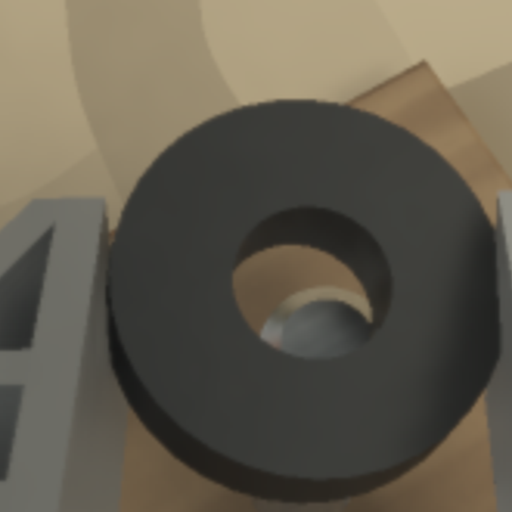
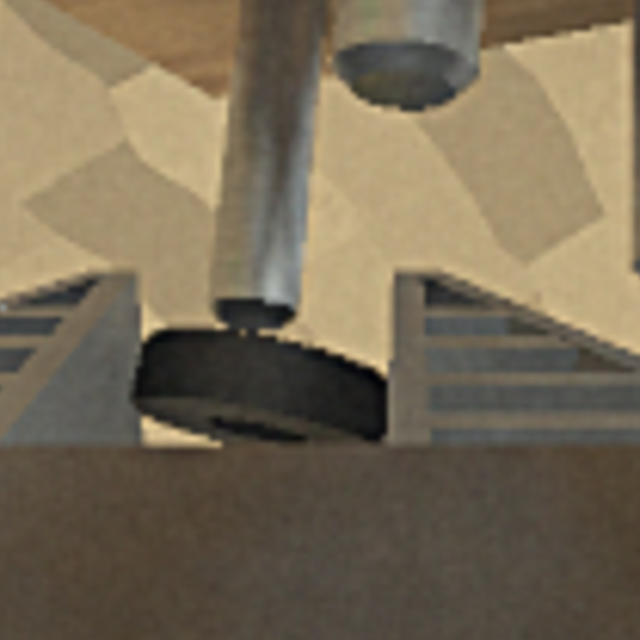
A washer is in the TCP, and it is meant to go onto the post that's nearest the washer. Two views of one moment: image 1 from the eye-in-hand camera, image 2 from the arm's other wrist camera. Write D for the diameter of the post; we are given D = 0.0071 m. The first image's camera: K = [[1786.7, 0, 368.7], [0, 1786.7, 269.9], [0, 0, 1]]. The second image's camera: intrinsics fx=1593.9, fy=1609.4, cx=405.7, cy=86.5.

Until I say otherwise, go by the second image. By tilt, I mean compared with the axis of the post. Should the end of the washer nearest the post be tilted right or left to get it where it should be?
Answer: left
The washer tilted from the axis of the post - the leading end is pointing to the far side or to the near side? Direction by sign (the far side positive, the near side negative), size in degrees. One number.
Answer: -1
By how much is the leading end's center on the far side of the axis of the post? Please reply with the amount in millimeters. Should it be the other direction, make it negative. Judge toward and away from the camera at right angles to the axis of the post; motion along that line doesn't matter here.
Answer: 0.4
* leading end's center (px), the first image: (295, 316)
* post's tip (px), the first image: (328, 344)
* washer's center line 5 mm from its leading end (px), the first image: (313, 281)
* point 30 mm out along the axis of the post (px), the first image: (382, 84)
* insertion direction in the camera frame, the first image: [-0.09, 0.35, 0.93]
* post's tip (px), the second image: (251, 324)
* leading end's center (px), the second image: (272, 363)
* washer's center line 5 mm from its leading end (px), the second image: (257, 430)
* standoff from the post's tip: 2.7 mm
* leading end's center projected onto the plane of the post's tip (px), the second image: (275, 327)
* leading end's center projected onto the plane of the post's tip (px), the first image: (293, 333)
